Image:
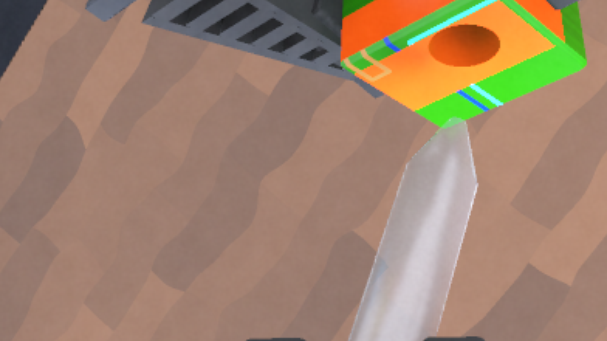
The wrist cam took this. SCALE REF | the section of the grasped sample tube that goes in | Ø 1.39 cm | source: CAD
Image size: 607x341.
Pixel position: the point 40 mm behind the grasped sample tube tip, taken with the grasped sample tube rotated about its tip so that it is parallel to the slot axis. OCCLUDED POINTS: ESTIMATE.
(468, 325)
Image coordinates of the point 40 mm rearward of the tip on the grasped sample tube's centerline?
(399, 314)
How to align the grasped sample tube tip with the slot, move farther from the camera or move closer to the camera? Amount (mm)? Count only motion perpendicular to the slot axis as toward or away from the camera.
Closer, 0.9 mm
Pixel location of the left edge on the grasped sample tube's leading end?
(449, 120)
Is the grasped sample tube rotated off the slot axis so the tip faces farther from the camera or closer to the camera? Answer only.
Farther
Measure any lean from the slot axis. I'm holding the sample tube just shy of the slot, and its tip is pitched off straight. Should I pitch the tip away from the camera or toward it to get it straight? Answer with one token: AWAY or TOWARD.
TOWARD
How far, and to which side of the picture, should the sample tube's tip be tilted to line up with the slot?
16.7° to the left
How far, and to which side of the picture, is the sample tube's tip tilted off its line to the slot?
16.7° to the right
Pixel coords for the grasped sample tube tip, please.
(457, 122)
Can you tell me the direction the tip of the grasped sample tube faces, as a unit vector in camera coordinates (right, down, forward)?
[0.27, -0.79, 0.54]
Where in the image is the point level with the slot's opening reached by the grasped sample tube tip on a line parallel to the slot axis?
(454, 49)
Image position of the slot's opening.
(464, 46)
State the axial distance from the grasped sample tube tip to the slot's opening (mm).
17.5 mm
